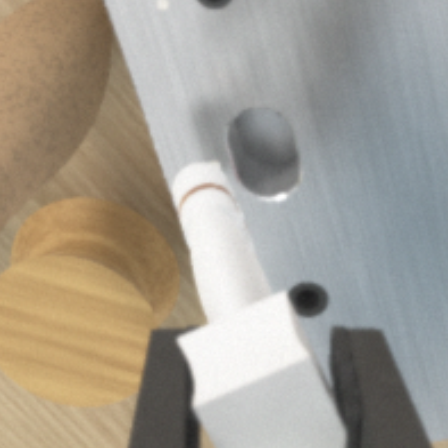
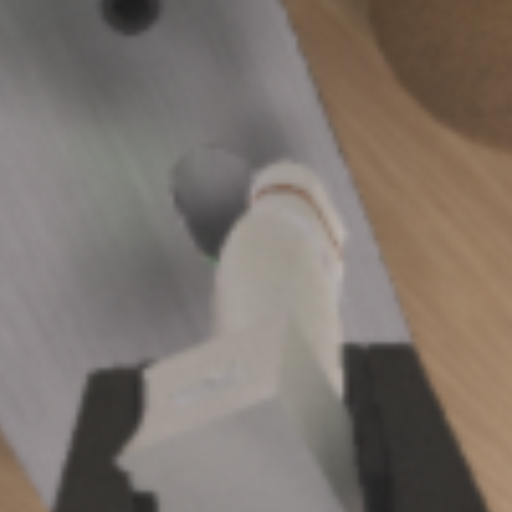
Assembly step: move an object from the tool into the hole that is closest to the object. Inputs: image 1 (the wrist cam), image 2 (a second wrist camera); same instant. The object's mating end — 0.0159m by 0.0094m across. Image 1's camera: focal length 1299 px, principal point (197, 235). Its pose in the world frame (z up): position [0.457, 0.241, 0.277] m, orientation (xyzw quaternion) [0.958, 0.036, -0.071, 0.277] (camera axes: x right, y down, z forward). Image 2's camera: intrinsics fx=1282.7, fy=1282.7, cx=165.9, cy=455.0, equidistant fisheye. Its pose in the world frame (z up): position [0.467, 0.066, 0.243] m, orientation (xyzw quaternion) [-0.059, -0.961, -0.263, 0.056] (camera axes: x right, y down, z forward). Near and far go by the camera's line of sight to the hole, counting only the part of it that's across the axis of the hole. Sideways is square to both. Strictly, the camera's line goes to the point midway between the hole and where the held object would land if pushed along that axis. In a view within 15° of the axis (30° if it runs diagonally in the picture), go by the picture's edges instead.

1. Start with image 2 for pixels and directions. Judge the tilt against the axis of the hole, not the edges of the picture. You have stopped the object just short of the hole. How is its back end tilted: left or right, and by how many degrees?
Left, 13°
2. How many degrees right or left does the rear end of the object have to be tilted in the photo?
13° right.
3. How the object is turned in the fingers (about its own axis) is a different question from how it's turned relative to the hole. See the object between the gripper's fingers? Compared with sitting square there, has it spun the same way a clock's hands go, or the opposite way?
It has spun the opposite way to a clock's hands, by 23°.
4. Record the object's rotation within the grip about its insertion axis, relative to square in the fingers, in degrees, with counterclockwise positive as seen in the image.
+23°
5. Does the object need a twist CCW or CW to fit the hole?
It needs a 7° twist CW.
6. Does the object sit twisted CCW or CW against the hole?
It sits twisted 7° CCW.
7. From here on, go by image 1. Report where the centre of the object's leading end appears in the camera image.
(207, 200)
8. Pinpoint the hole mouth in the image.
(264, 154)
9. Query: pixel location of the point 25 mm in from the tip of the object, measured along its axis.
(230, 274)
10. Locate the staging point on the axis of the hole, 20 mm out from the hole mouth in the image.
(259, 210)
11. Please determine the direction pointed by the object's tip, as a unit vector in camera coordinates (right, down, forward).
[-0.14, -0.48, 0.86]
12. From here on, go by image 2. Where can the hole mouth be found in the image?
(221, 207)
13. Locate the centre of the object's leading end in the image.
(298, 212)
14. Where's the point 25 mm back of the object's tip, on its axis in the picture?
(285, 299)
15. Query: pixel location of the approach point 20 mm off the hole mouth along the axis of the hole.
(238, 262)
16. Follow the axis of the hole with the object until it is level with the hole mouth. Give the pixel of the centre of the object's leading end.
(284, 181)
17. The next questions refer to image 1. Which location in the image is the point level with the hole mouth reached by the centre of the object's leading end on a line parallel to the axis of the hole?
(212, 166)
